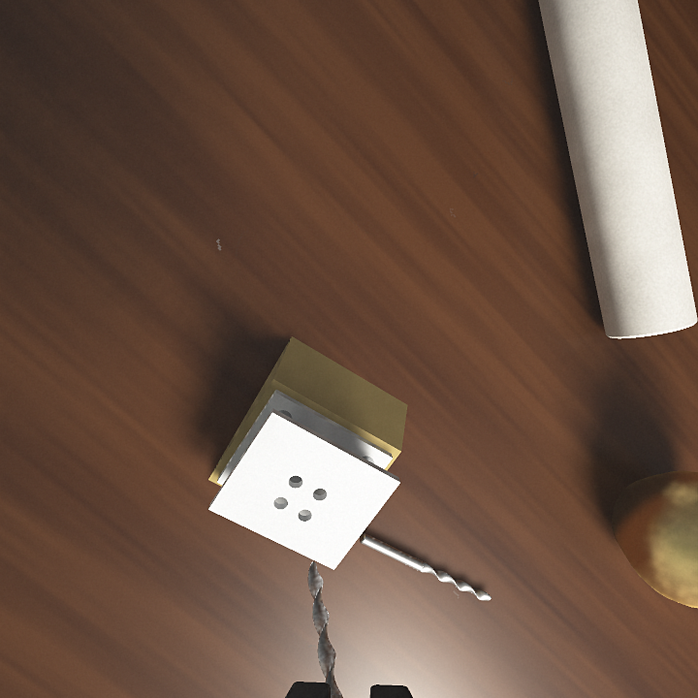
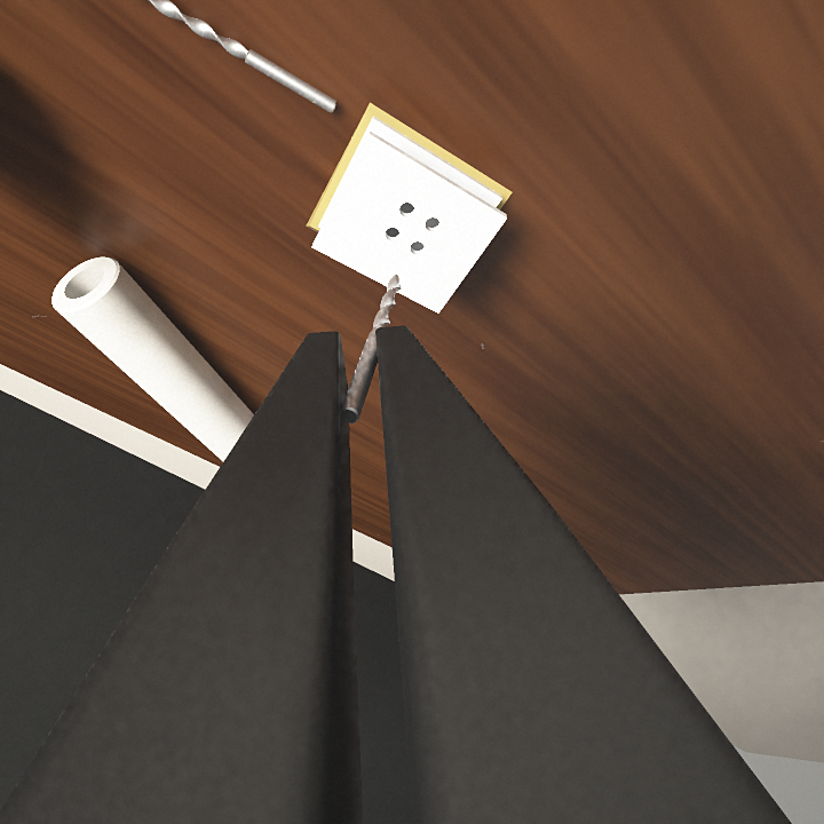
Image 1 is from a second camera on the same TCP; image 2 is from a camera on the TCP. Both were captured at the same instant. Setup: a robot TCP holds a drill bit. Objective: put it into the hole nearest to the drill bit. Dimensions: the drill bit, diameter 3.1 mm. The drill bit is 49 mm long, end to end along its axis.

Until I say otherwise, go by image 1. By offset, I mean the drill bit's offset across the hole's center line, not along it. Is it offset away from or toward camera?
Away

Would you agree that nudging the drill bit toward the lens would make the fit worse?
No

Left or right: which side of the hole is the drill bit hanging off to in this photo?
left

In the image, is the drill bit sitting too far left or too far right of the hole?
Left

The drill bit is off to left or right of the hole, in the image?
Left

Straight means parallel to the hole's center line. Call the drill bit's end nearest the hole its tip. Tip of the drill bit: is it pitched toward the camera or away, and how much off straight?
Toward, 5°

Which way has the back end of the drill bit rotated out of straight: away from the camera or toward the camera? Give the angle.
Away from the camera, 5°

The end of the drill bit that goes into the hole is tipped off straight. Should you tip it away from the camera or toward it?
away

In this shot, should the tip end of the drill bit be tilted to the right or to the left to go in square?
It should be tilted to the right.
